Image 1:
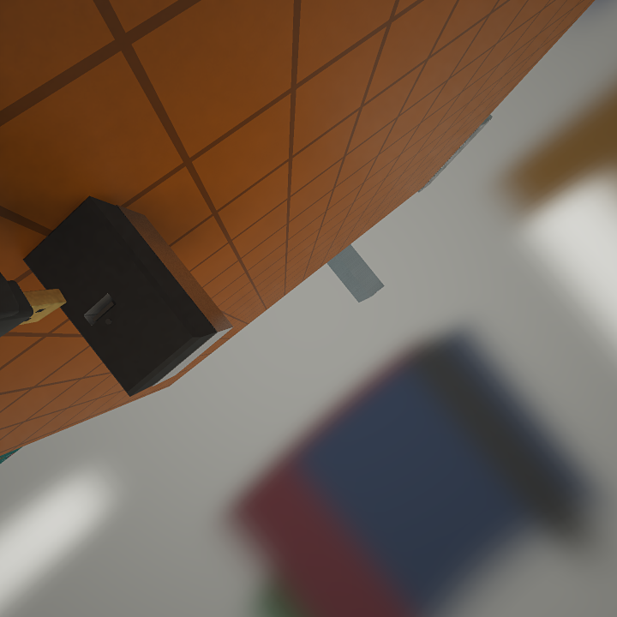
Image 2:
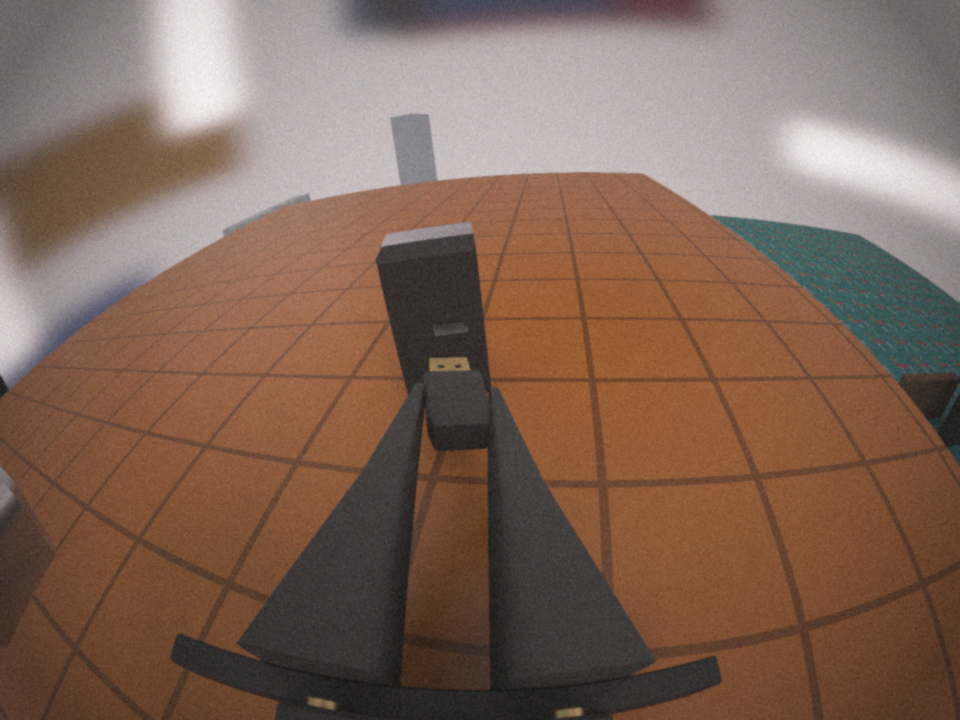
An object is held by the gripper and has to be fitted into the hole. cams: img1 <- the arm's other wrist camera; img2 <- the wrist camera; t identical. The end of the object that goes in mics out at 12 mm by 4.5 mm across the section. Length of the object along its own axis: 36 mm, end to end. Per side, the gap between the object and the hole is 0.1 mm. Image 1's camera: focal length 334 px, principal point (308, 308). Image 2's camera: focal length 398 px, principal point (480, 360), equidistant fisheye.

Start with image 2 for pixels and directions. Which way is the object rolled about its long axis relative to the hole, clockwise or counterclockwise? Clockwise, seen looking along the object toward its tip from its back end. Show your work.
Across its tip, its midline runs from (429, 363) to (466, 363)
Matched to the hole, that would run from (429, 366) to (466, 360)
So it's rolled about 10° clockwise
=> clockwise
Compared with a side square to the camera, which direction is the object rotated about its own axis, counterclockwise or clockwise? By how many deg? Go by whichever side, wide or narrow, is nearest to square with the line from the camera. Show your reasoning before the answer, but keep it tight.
Across its tip, its midline runs from (429, 363) to (466, 363)
Square to the camera, that would run from (429, 366) to (466, 360)
So it's rolled about 11° clockwise
=> clockwise, 11°
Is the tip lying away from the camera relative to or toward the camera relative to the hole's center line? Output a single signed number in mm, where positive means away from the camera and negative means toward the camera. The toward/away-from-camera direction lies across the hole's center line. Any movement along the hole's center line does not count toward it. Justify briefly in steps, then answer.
Image 2: tip at (447, 363), hole at (450, 328)
Image 1: tip at (48, 305), hole at (99, 309)
Let g be the gap along the axis, d the offset away from image 2's camera, and s the offset to the right in image 2
s ≈ -1.4 mm
In image 2 it looks 11.3 mm out along the axis: 0.47 g + 0.88 d + 0.01 s = 11.3
In image 1 it looks -2.5 mm across the axis (down is positive): -0.88 d + 0.47 s = -2.5
Solving: g = 20.2 mm, d = 2.1 mm
=> 2.1
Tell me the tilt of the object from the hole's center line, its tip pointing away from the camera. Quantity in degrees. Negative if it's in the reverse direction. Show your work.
If it were straight, the object would be seen about 33° from end-on
It's seen about 31° from end-on
Its back end leans 33 - 31 = 2° toward the camera, so its tip points away from the camera
=> 2
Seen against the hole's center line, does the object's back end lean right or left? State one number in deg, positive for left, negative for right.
-5
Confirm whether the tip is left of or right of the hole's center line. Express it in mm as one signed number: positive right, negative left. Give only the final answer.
-1.4
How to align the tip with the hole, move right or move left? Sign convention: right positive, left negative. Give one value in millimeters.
1.4
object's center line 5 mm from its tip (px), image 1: (31, 307)
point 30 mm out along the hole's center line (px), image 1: (13, 316)
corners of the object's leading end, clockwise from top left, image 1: (29, 308), (59, 288), (67, 302), (37, 321)
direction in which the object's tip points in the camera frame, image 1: [0.15, -0.14, 0.98]
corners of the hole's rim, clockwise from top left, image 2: (433, 324), (466, 320), (468, 331), (435, 336)
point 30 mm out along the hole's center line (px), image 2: (452, 375)
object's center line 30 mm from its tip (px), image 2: (458, 421)
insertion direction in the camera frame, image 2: [-0.08, -0.54, 0.84]
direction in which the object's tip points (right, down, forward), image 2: [-0.16, -0.50, 0.85]
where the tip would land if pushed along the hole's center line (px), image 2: (447, 333)
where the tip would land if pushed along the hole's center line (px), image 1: (99, 302)
